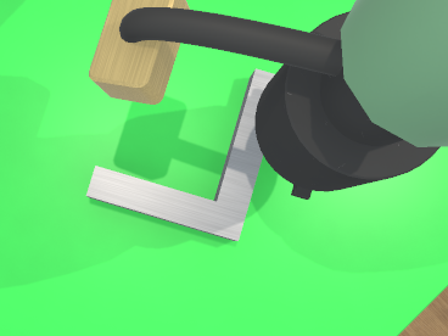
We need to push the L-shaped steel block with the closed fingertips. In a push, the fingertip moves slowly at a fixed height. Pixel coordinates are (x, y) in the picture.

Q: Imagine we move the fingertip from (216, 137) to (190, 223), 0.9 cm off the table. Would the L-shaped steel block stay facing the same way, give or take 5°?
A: Yes.
